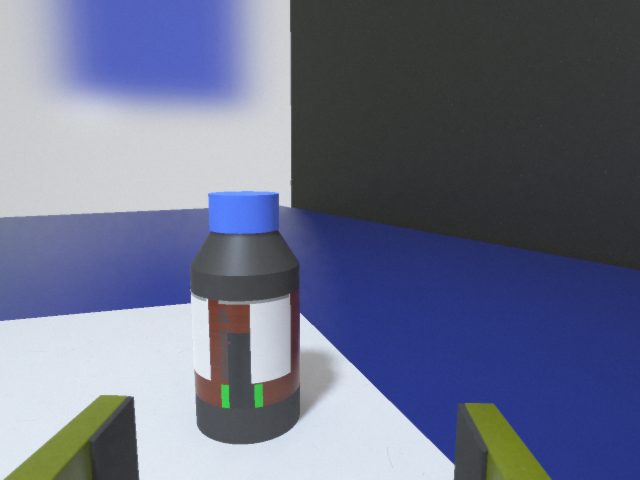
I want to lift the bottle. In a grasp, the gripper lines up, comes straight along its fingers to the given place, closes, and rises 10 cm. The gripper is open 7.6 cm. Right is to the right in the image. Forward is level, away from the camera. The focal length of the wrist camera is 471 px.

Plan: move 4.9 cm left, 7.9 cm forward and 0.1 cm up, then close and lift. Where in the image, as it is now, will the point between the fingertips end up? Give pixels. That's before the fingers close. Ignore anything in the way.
(184, 324)

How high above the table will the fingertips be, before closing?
4.3 cm

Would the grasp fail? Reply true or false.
true

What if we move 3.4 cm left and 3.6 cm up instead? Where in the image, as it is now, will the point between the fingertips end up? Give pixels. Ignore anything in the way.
(140, 295)

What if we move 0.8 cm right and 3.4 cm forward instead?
(327, 378)

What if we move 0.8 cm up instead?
(293, 411)

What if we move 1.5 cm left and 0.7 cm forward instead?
(234, 426)
